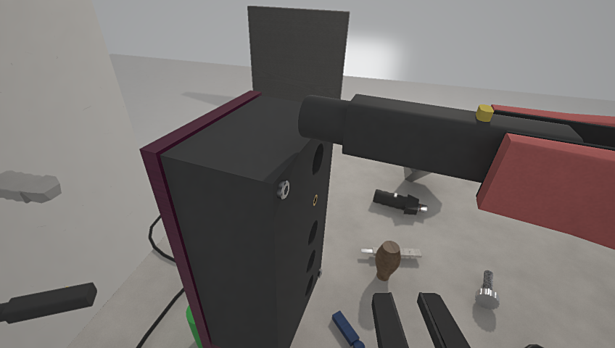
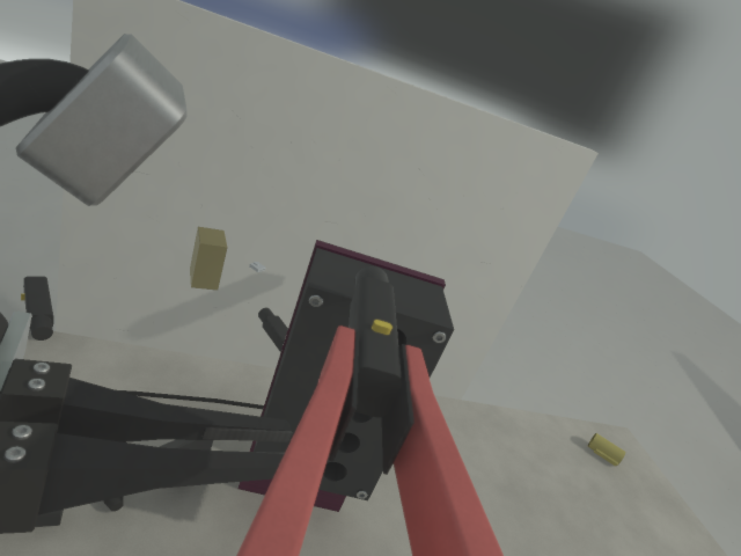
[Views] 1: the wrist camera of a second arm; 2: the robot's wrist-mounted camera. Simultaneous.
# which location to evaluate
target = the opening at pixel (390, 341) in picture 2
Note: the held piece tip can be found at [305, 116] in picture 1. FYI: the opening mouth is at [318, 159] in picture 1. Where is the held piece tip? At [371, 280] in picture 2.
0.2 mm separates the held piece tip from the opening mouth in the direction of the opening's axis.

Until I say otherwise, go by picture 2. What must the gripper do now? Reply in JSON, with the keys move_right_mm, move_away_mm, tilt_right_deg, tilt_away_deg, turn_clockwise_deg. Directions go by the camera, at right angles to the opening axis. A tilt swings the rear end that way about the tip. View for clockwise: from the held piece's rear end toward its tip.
{"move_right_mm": 7.6, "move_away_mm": 32.8, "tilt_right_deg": 0, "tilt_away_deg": 0, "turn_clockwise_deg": 0}
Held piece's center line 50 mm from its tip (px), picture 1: [462, 144]
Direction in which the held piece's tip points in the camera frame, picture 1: [-0.94, -0.22, 0.27]
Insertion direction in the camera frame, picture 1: [-0.94, -0.22, 0.27]
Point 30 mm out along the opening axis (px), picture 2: [393, 382]
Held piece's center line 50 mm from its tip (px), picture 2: [371, 346]
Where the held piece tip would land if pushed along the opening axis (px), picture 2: [371, 280]
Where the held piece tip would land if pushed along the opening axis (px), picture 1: [305, 116]
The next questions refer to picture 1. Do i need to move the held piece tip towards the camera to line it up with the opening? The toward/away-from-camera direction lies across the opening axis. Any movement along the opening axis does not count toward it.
No
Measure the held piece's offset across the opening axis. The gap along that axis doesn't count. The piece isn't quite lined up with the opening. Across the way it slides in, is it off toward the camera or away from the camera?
toward
